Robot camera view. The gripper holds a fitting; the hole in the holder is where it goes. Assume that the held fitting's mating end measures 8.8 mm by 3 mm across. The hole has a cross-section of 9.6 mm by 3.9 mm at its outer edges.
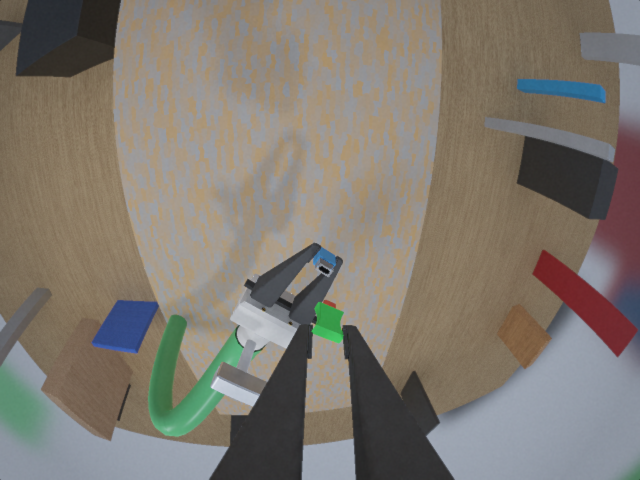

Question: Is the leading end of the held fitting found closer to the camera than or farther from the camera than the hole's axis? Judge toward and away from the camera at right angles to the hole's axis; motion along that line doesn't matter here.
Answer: closer
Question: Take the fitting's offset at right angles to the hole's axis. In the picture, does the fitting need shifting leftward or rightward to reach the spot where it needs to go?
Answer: It needs shifting leftward.
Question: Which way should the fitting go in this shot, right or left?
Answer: It should go left.
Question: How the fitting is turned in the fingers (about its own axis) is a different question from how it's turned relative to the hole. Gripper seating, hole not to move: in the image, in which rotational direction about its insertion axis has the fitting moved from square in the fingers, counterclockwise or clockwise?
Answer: Clockwise
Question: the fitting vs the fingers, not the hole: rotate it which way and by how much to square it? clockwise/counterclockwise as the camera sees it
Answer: counterclockwise, 24°
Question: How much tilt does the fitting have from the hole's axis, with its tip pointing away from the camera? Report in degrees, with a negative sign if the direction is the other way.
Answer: 2
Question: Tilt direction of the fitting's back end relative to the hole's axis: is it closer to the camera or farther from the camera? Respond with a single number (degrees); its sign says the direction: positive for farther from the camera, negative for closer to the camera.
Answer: -2
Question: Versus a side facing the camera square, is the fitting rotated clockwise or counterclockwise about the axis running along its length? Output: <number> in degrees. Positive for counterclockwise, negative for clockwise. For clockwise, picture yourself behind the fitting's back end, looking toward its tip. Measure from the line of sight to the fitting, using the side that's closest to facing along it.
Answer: -24
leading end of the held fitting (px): [329, 303]
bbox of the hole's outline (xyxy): [319, 266, 329, 273]
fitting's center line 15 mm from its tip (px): [328, 318]
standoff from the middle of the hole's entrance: 52 mm
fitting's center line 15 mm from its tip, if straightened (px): [330, 318]
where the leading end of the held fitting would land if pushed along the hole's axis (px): [328, 264]
